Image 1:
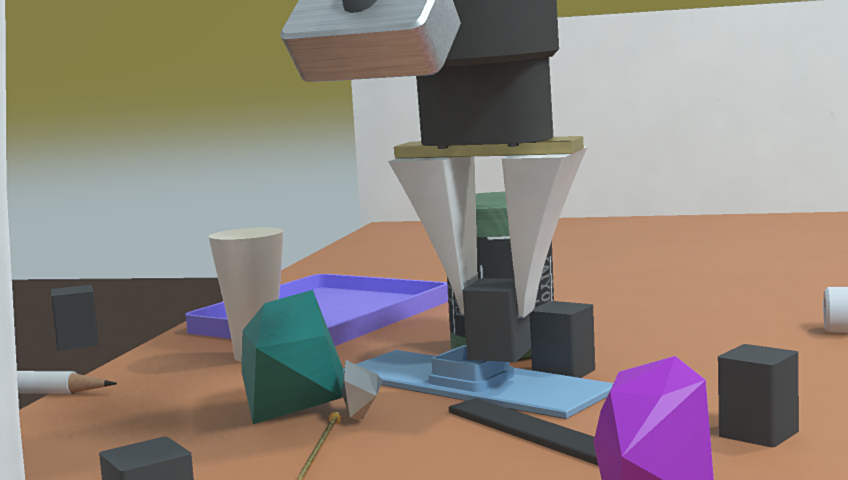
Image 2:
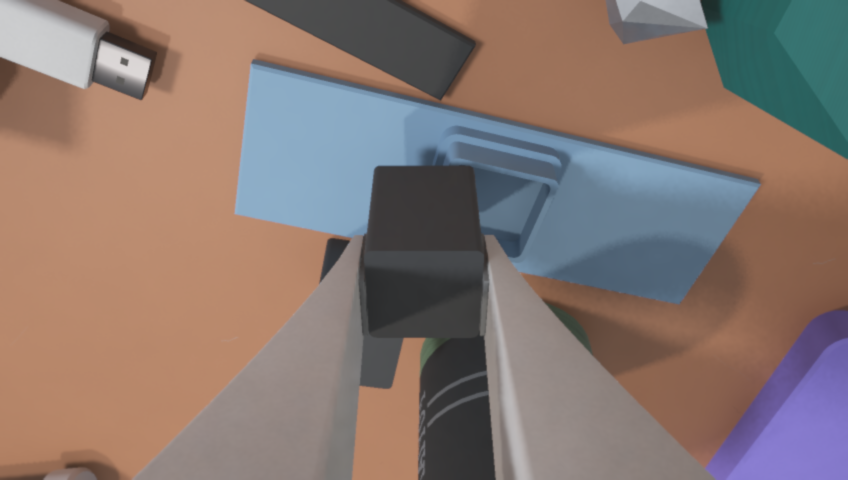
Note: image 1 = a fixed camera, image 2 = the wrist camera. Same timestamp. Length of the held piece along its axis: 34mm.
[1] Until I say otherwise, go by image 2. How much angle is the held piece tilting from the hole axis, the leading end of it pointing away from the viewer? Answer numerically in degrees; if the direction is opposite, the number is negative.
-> 2
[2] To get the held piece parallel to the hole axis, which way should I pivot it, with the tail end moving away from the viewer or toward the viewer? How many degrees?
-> 2 degrees away
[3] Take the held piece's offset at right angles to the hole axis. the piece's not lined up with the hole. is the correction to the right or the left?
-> to the right
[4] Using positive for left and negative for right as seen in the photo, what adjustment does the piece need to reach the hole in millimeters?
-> -16.4 mm
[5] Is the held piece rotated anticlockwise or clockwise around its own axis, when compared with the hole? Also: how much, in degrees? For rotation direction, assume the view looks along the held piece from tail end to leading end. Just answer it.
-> 15 degrees anticlockwise
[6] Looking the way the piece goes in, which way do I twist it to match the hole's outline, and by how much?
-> Clockwise, 15°
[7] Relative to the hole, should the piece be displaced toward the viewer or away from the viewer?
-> Away from the viewer
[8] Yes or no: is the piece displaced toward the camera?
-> Yes
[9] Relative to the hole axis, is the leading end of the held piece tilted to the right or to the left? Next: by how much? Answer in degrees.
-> 1 degree left
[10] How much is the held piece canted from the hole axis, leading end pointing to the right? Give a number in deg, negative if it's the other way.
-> -1
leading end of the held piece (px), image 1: [499, 353]
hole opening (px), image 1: [470, 354]
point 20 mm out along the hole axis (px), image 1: [468, 314]
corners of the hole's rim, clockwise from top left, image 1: [434, 357], [465, 346], [506, 351], [475, 364]
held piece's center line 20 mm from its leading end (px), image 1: [496, 312]
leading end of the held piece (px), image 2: [423, 207]
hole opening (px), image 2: [489, 213]
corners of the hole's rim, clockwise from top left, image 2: [456, 163], [552, 184], [519, 259], [429, 240]
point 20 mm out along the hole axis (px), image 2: [495, 264]
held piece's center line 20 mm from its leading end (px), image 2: [423, 256]
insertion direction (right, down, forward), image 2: [0.01, -0.63, 0.78]
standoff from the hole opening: 2.8 mm
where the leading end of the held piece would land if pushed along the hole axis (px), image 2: [424, 201]
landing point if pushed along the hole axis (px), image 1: [499, 359]
